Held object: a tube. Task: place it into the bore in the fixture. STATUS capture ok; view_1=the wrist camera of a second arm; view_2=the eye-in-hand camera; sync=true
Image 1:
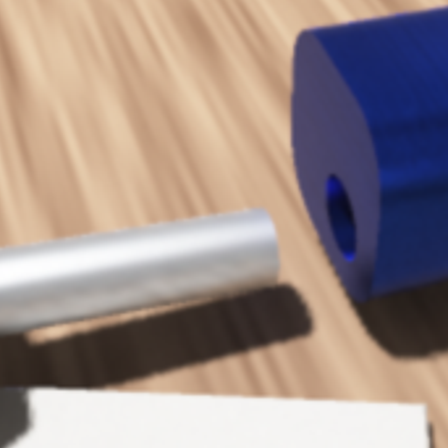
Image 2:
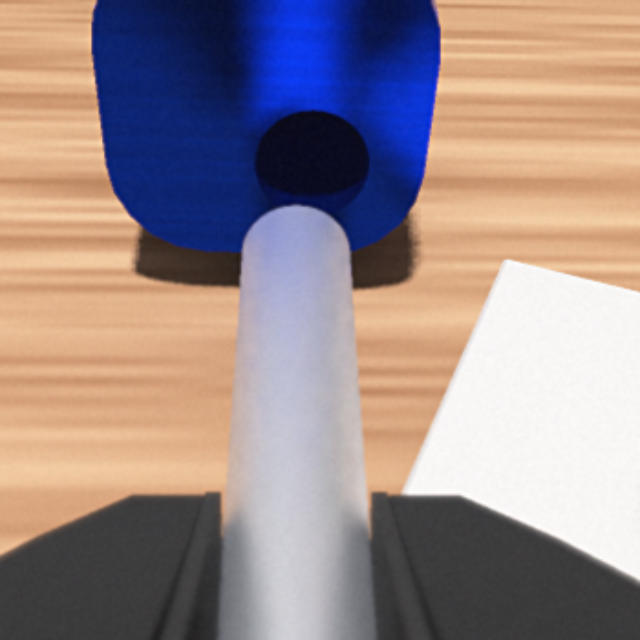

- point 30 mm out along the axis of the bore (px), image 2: (312, 332)
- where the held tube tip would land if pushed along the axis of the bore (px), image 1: (335, 231)
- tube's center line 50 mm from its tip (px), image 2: (296, 592)
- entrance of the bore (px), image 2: (312, 165)
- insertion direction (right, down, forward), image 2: [0.01, -0.78, 0.63]
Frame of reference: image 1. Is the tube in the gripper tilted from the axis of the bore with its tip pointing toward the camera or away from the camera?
away
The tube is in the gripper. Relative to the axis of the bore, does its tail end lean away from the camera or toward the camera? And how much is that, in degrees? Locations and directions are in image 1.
toward, 3 degrees
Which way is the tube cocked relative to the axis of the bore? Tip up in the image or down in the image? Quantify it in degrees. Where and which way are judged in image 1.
down, 3 degrees
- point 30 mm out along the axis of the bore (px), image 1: (145, 259)
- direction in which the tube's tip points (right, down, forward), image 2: [0.00, -0.73, 0.69]
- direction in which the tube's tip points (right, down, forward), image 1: [0.94, -0.12, 0.33]
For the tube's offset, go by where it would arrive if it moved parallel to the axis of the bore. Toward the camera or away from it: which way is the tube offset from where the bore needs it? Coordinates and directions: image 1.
Away
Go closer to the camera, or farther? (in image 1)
Closer.
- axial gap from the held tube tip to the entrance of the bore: 11.2 mm
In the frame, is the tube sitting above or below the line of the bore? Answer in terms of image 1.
Below
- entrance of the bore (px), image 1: (340, 216)
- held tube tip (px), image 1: (266, 246)
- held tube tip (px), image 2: (296, 256)
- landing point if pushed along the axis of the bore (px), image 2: (296, 200)
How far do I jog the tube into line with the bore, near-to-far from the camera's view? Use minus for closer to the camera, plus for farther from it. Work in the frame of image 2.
-4.4 mm
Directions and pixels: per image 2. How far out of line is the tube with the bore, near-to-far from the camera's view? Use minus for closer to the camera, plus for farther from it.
+4.4 mm
